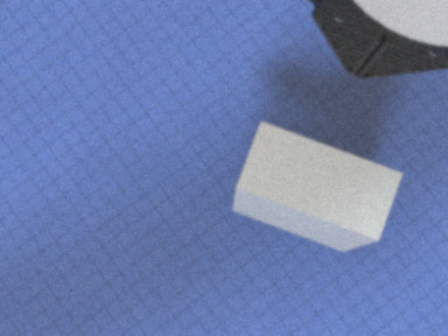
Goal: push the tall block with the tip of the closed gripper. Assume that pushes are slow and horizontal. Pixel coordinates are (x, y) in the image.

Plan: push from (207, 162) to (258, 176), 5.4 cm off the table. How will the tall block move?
It slides along with almost no turn.
